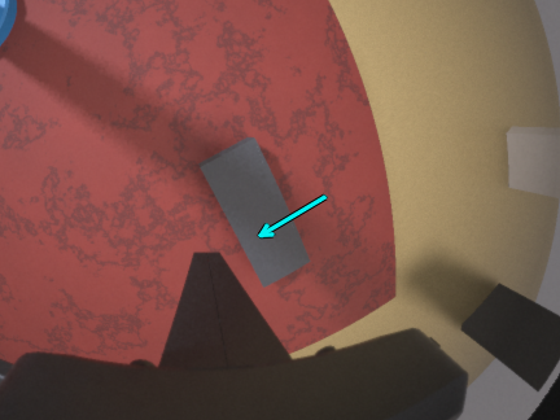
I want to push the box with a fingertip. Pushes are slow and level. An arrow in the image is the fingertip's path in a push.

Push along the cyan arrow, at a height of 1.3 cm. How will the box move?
It slides, and turns clockwise by about 30° (seen from above).

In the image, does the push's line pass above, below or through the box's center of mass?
Below it
